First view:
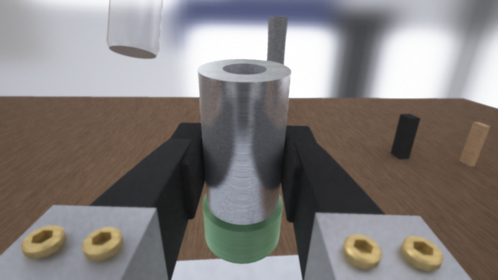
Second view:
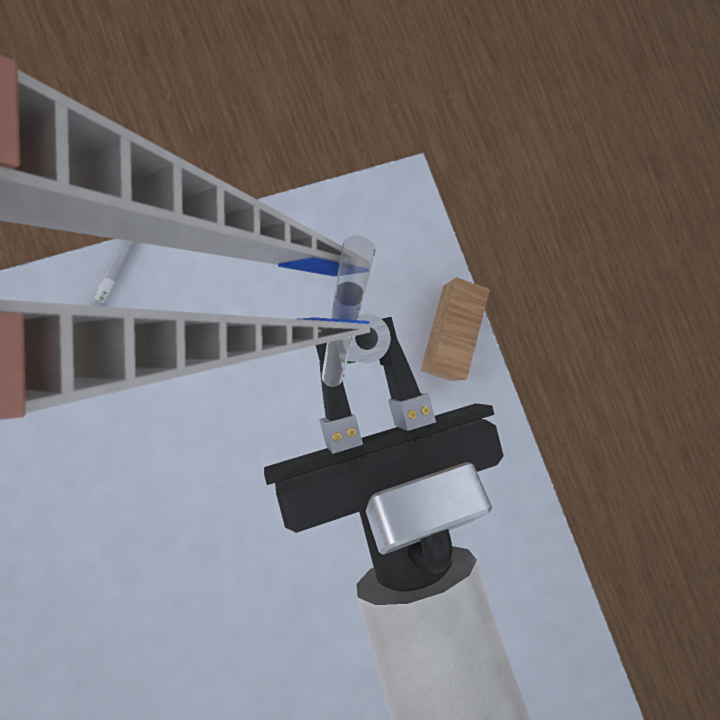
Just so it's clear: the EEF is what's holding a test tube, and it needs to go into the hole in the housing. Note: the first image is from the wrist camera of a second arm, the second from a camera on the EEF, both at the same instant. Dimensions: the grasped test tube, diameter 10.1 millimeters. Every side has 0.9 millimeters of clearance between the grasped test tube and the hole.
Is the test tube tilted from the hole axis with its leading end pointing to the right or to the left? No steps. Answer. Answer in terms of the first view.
Left
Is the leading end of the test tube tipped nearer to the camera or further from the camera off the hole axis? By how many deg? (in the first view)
Nearer, 26 degrees
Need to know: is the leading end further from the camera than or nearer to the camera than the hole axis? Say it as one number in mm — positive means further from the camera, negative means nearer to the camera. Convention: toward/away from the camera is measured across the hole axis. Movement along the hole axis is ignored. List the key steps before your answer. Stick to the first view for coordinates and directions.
The first view: leading end at (133,52), hole at (244,68)
The second view: leading end at (332,378), hole at (366,338)
Let g be the gap along the axis, d the offset away from the first view's camera, and s the offset to the right in the first view
s ≈ -25.5 mm
In the first view it looks 2.8 mm out along the axis: 0.97 g + 0.24 d + 0.04 s = 2.8
In the second view it looks 17.4 mm across the axis (down is positive): -0.94 d - 0.33 s = 17.4
Solving: g = 6.3 mm, d = -9.6 mm
Final answer: -9.6
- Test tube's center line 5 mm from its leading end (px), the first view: (135,28)
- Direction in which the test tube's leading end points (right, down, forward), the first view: [-0.09, 1.00, 0.04]
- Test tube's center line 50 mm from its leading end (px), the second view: (342,327)
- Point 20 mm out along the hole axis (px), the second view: (376,337)
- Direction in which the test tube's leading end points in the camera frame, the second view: [-0.15, 0.44, 0.88]
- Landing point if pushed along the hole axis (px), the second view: (330,377)
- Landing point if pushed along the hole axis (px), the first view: (138,81)
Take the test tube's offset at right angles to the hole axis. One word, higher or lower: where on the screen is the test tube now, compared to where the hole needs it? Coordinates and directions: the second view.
lower
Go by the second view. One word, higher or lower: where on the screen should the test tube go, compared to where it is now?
higher
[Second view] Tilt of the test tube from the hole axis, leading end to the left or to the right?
Right
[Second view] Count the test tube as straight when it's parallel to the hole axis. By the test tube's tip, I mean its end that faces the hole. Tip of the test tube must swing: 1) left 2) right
1
